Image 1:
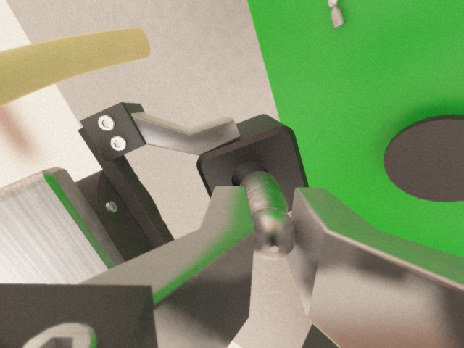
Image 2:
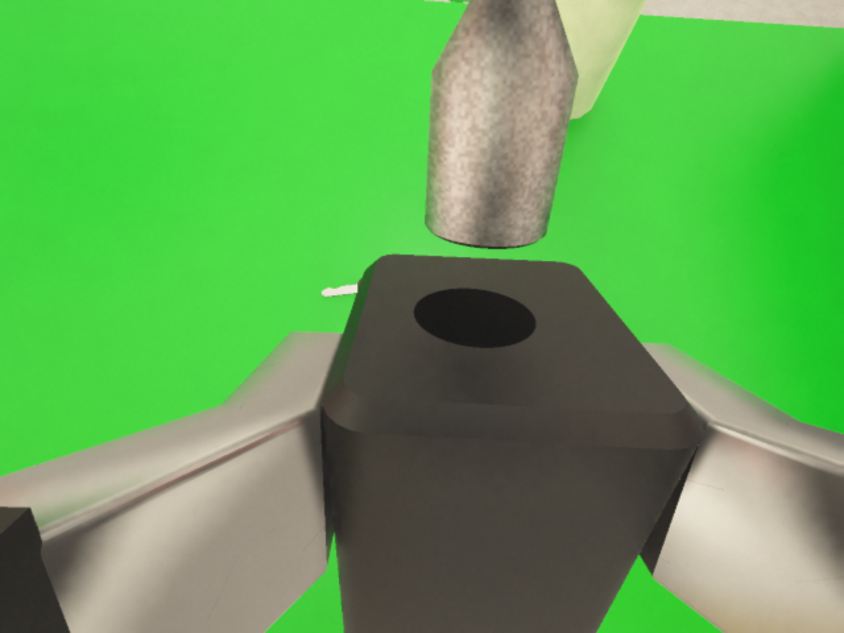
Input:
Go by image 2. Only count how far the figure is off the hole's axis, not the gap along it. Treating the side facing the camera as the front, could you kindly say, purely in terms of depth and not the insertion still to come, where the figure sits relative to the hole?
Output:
Behind it
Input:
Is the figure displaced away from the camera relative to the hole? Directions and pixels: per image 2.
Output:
Yes
